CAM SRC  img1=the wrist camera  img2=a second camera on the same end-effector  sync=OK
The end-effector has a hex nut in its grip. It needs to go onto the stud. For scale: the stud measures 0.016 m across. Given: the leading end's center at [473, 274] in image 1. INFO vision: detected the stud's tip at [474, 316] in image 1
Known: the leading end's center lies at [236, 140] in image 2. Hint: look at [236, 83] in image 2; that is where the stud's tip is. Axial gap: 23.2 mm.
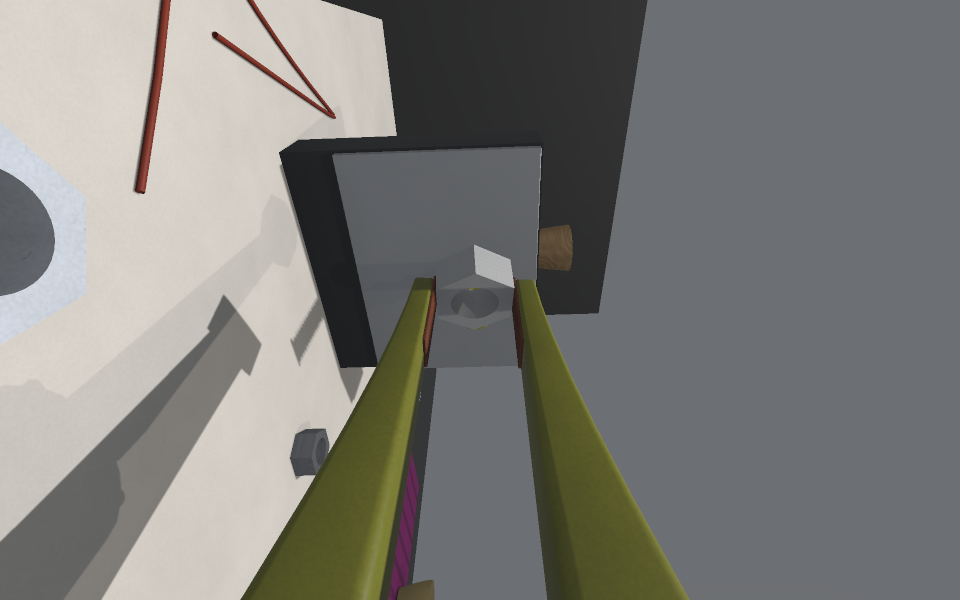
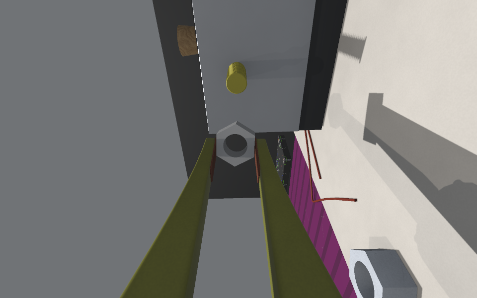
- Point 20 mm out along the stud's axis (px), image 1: [474, 344]
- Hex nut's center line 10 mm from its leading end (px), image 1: [474, 295]
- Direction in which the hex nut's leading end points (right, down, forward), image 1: [-0.06, -0.77, 0.64]
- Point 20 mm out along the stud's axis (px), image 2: [236, 92]
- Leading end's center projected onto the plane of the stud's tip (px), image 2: [236, 126]
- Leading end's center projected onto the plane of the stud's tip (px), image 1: [473, 245]
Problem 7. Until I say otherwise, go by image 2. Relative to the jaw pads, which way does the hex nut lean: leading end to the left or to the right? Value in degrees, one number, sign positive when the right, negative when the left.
+4
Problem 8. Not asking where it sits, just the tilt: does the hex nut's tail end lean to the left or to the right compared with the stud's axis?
Left
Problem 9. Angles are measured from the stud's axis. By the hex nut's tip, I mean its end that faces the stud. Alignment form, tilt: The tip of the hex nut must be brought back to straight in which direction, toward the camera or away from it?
The tip must be brought back 17° toward the camera.
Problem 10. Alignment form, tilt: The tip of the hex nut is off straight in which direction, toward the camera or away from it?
The tip is off straight by 17° away from the camera.
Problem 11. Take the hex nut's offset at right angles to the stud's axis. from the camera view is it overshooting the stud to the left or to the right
to the right
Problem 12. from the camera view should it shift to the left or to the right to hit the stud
to the left
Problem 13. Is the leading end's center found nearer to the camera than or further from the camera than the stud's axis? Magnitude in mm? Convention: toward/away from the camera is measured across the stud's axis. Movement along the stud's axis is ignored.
Further, 34.9 mm
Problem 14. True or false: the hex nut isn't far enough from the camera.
False
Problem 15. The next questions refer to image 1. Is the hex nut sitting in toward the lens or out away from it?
in
